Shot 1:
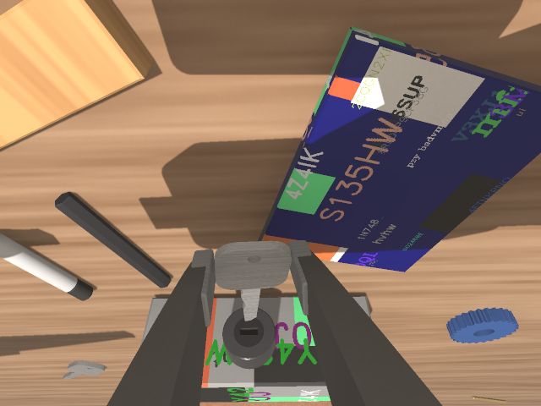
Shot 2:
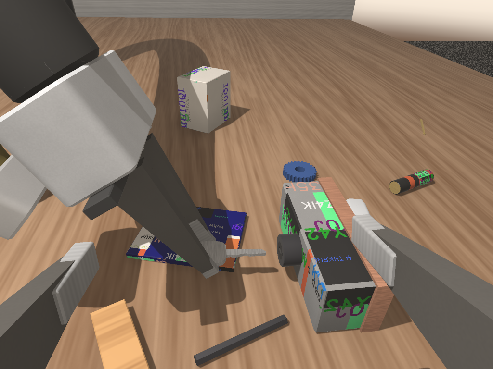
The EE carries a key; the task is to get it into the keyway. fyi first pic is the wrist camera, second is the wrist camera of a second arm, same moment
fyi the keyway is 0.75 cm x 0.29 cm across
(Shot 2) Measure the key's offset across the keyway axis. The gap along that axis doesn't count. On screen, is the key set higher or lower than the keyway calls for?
lower

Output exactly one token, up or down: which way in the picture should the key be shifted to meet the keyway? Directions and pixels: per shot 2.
up

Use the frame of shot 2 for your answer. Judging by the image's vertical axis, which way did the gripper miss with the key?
Down

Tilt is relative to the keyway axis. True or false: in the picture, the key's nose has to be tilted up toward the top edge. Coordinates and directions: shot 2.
True

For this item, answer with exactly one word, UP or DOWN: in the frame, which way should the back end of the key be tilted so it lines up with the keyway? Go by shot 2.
DOWN

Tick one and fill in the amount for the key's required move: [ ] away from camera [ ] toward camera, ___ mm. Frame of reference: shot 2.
Toward camera, 1.0 mm

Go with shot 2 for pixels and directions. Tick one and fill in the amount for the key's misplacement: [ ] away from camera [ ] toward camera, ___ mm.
Away from camera, 1.0 mm

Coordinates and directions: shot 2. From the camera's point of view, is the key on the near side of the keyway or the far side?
The far side.

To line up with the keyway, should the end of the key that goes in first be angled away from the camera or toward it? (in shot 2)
away

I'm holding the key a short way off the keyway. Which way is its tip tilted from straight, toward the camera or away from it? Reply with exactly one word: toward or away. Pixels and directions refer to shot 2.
toward
